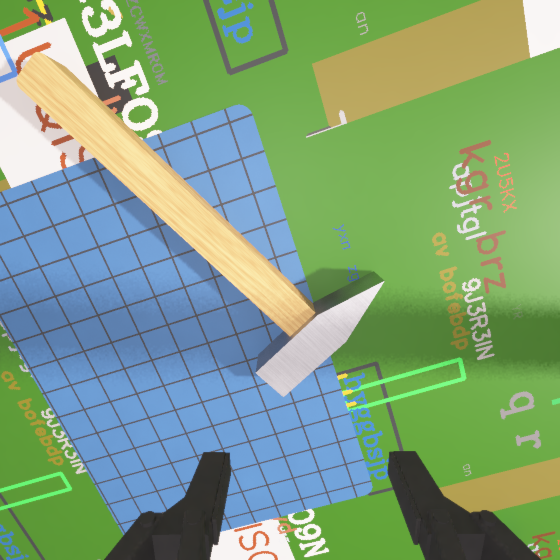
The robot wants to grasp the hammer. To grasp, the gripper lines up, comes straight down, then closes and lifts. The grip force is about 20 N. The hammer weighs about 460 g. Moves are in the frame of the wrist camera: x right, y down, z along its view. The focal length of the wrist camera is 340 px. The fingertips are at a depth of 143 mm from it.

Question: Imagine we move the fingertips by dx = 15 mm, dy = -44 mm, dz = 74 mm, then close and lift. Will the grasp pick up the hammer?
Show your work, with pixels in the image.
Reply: Open fingertips: (271, 331) and (375, 331)
Their height above the table: 22 mm
Way in: clear.
The fingers overlap it by 3 mm from their tips.
Width at the pads: 41 mm
Once gripped, the pads press on it about 10° from head-on.
Weight: about 460 g
Center of mass: (296, 322), 17 mm horizontally from the middle of where it's gripped
The pads can hold that.
Answer: Yes.
